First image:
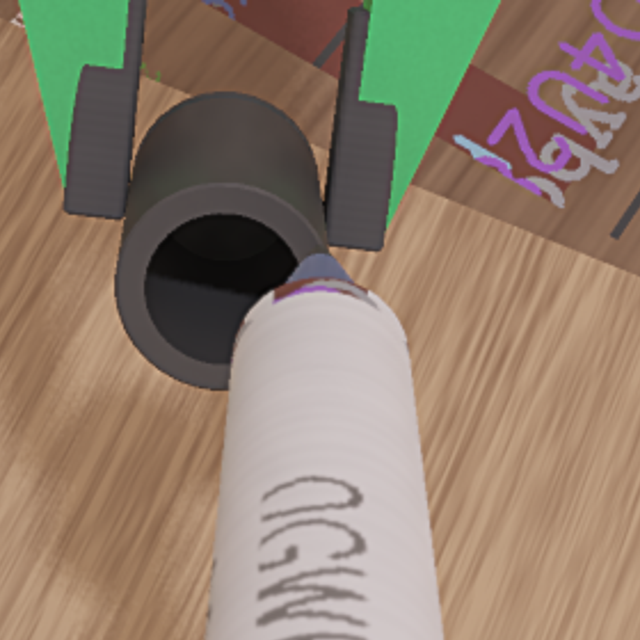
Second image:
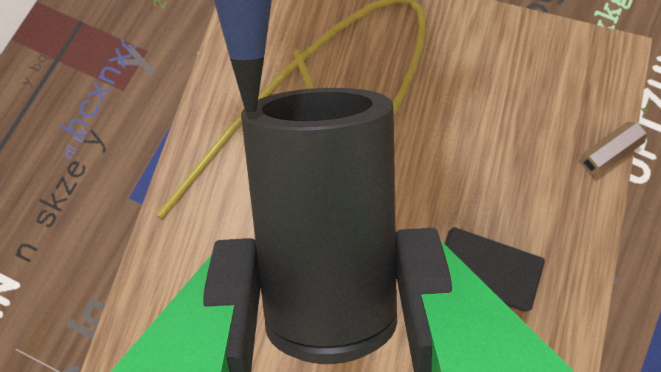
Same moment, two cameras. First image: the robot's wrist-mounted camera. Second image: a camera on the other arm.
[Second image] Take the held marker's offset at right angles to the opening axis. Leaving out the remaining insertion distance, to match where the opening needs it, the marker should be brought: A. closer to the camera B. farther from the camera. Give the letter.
B

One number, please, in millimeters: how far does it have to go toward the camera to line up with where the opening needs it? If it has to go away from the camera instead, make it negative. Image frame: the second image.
-6.0 mm

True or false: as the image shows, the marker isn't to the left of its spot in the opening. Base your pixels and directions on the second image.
False

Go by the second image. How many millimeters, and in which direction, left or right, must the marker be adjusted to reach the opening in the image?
11.3 mm, right

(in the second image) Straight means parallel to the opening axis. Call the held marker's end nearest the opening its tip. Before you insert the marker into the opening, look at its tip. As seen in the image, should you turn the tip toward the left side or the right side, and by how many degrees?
The right side, 2 degrees

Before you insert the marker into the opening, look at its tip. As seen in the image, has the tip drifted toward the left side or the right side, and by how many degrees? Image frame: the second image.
The left side, 2 degrees

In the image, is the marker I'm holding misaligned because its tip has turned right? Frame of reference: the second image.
No
